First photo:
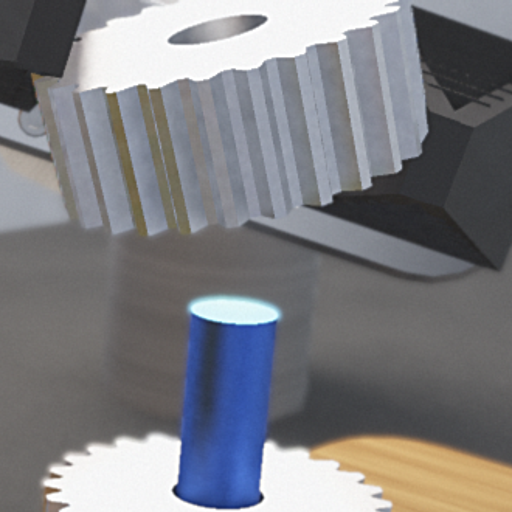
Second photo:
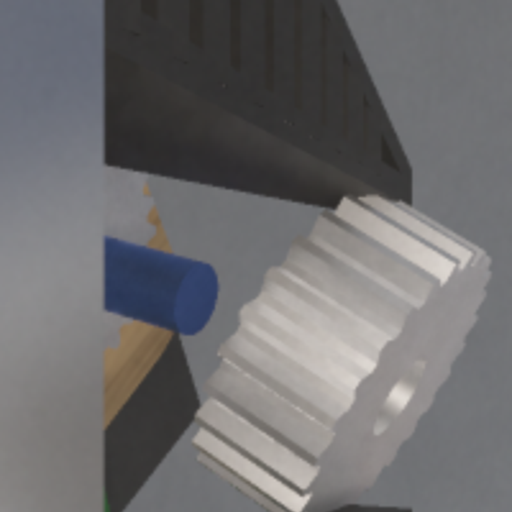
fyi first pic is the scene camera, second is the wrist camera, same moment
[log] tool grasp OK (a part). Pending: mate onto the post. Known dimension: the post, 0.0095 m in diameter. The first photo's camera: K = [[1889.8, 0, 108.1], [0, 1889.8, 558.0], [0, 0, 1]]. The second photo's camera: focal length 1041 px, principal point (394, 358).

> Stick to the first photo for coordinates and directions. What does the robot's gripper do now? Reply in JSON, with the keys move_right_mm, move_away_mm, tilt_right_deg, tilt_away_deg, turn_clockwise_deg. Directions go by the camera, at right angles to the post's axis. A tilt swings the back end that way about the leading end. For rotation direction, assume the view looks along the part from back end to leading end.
{"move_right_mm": 0.3, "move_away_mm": -0.8, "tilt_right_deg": 16, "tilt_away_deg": 6, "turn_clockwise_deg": 0}

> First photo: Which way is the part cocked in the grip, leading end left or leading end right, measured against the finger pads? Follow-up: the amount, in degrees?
Right, 32°
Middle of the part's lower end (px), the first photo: (244, 167)
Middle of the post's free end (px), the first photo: (234, 311)
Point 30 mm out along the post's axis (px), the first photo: (260, 26)
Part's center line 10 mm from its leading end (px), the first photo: (226, 74)
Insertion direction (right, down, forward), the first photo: [-0.06, 0.92, 0.38]
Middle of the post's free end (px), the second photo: (197, 299)
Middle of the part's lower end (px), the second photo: (300, 332)
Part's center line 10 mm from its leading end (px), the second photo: (367, 375)
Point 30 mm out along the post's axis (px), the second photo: (412, 361)
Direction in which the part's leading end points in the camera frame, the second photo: [-0.82, -0.52, 0.24]
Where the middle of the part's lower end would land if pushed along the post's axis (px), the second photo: (193, 300)
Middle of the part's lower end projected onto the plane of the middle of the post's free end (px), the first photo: (231, 309)

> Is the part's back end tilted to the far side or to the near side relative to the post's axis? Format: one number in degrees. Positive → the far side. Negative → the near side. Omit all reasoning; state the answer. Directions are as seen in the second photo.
6
